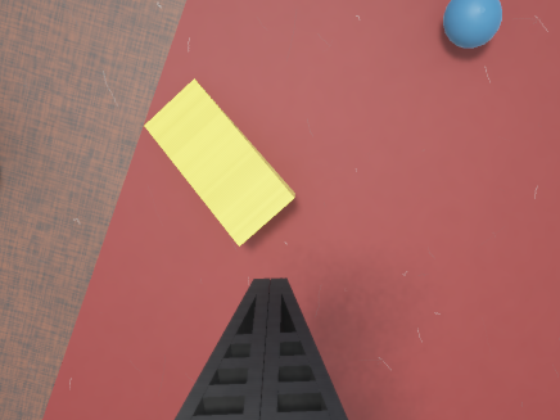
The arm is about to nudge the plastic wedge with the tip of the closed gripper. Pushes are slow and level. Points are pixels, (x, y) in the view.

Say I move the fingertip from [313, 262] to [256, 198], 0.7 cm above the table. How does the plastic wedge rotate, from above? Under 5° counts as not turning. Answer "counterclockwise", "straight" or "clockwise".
straight
